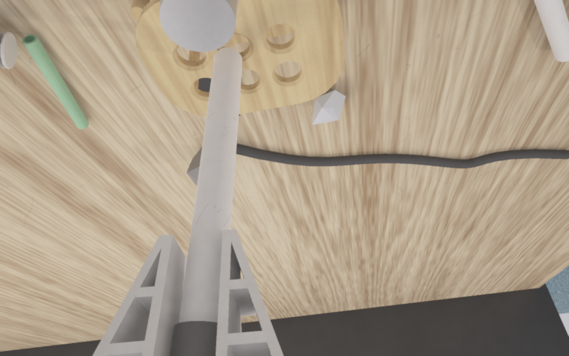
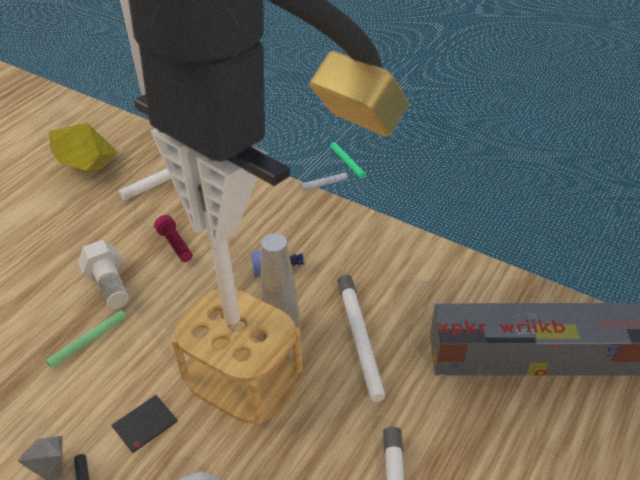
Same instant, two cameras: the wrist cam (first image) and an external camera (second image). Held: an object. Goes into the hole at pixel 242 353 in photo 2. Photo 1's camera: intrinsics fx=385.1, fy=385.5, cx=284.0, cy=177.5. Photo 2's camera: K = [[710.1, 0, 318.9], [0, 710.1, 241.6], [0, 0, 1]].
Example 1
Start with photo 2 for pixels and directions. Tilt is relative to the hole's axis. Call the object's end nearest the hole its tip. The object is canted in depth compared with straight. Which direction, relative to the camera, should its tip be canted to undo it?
Away from the camera
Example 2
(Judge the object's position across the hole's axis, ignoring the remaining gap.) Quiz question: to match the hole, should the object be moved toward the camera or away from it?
Toward it
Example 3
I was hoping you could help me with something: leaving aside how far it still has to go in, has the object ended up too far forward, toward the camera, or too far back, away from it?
back
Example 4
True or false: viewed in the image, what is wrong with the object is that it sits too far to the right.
False
